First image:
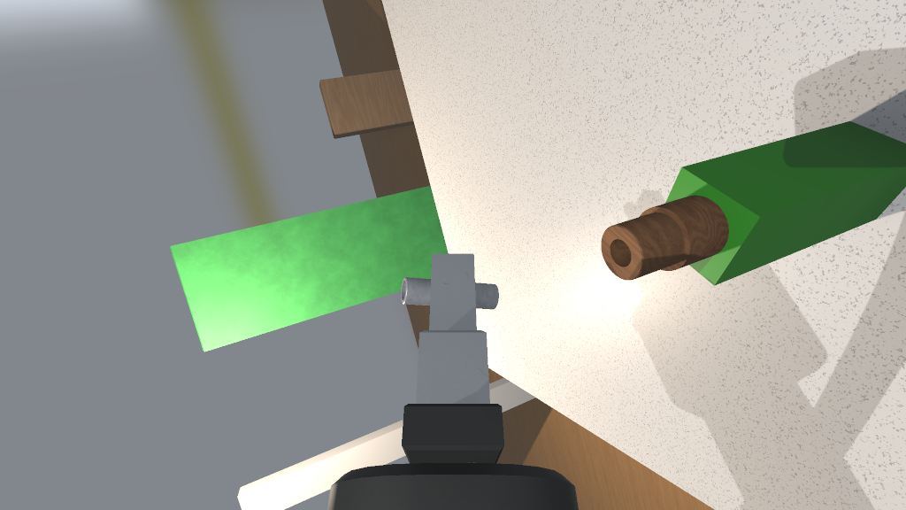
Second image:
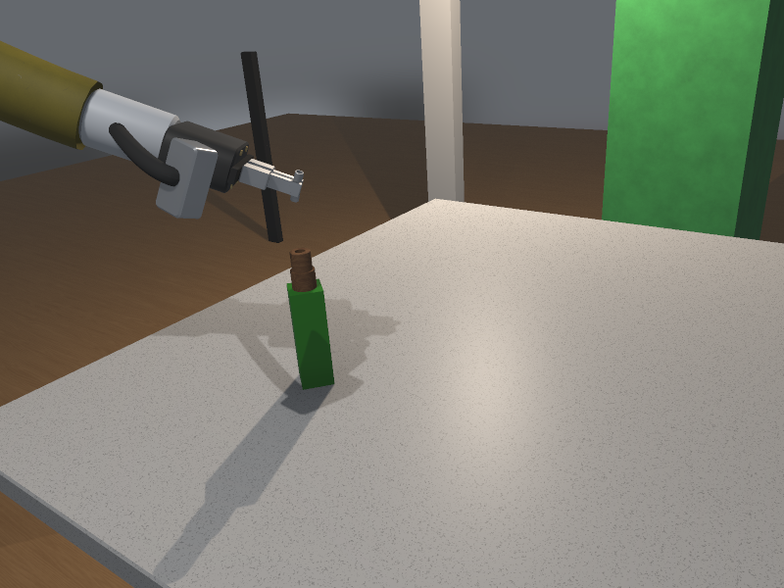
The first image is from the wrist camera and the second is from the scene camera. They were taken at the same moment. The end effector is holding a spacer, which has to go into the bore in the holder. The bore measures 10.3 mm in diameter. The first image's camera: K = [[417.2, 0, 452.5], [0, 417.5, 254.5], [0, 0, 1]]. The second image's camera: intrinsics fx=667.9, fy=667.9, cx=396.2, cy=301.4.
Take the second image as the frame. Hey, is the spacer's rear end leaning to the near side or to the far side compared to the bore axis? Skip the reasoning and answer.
near side
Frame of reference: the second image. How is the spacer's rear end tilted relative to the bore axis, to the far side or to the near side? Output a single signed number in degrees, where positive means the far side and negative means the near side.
-14.3
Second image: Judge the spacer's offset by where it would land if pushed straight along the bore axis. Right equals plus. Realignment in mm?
-1.0 mm
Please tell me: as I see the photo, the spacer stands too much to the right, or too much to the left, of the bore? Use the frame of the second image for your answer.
Too much to the right
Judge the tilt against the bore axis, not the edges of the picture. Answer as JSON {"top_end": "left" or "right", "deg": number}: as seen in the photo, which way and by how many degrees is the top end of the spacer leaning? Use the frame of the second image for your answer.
{"top_end": "right", "deg": 15.5}
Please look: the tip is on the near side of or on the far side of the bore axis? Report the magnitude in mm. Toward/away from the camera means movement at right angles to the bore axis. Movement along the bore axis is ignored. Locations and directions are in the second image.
far side, 1.8 mm
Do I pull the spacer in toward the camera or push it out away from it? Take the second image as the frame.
Pull it in toward the camera, 1.8 mm.
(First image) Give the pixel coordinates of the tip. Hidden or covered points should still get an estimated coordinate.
(493, 296)
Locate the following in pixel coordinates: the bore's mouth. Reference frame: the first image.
(620, 253)
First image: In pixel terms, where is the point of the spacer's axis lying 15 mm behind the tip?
(449, 293)
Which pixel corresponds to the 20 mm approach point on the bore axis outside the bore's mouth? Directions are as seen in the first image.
(574, 268)
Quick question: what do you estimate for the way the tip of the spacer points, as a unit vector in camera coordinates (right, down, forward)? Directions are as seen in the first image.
[0.95, 0.09, 0.31]
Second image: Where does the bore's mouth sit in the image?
(299, 251)
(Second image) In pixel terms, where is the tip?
(294, 200)
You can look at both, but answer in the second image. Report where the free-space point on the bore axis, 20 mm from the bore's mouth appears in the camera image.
(297, 231)
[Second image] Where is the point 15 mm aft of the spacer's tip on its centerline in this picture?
(296, 186)
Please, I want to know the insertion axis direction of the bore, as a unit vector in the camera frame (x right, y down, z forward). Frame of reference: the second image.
[0.06, 0.91, 0.41]
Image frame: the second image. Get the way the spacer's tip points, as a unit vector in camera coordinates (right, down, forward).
[-0.25, 0.79, 0.57]
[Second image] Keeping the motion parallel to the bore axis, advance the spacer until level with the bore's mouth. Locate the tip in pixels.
(300, 250)
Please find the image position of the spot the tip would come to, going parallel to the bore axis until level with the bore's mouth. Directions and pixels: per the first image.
(616, 254)
